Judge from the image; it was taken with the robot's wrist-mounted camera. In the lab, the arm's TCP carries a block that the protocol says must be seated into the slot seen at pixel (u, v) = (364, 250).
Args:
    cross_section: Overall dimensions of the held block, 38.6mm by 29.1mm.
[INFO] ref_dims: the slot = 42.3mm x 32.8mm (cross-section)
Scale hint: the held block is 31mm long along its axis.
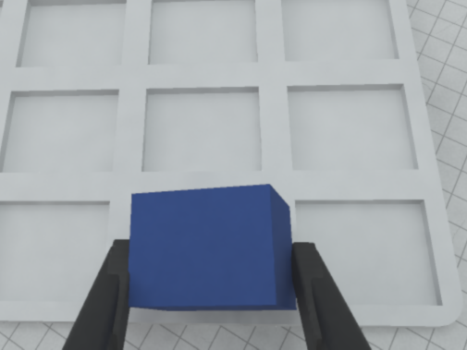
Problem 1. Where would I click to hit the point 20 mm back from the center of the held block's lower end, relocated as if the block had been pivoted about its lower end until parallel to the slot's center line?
[228, 244]

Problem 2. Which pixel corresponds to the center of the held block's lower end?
[229, 258]

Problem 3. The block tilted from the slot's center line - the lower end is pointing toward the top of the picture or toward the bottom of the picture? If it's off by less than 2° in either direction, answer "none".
Up

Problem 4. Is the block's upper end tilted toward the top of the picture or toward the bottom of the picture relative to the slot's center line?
Down

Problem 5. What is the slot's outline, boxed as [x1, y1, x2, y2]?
[294, 199, 442, 305]

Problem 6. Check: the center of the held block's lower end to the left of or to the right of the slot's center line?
Left

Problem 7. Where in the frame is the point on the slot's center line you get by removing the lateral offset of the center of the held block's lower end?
[372, 241]

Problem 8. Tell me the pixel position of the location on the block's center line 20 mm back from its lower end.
[210, 250]

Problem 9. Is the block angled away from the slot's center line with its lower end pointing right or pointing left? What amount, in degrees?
13.8° right

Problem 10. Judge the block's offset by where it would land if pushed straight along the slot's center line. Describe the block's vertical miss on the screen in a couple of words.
Too far down

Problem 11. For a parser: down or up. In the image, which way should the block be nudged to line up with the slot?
up

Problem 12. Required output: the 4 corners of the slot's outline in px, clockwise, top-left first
[294, 199], [424, 199], [442, 305], [301, 304]

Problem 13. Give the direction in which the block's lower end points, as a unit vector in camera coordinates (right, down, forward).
[0.32, 0.39, 0.87]

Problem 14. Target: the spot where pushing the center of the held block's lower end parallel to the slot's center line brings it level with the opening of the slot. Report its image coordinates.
[230, 266]

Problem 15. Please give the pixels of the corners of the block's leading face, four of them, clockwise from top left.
[170, 213], [289, 206], [296, 310], [168, 311]

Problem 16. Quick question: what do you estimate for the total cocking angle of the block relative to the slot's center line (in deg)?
14.4
